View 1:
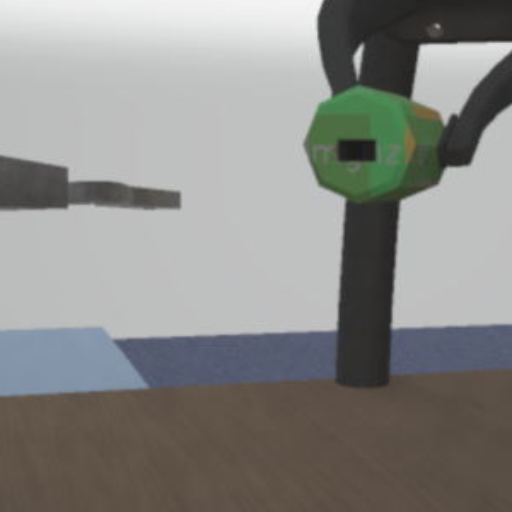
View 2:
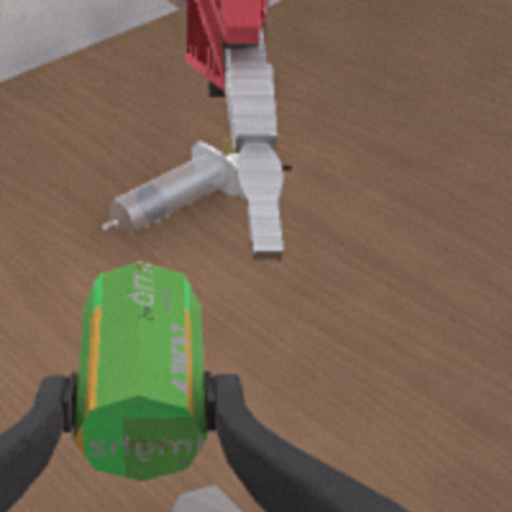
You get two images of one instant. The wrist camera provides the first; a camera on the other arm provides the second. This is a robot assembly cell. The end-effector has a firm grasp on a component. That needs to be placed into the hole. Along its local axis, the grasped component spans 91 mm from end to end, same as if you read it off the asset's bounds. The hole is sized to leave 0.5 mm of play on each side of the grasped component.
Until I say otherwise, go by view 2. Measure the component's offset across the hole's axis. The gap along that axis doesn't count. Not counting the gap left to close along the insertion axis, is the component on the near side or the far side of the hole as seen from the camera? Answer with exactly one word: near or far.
far
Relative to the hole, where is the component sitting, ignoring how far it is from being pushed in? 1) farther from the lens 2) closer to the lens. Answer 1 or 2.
1
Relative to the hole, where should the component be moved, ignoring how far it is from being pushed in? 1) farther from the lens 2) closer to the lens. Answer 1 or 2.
2
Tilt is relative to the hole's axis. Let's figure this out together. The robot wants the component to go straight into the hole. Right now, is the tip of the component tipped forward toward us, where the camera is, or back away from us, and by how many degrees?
Back away from us, 3.8 degrees.
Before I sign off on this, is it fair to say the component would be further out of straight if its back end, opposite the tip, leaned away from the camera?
No
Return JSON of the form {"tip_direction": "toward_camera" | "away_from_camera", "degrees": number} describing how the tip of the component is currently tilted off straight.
{"tip_direction": "away_from_camera", "degrees": 3.8}
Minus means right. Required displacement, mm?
27 mm
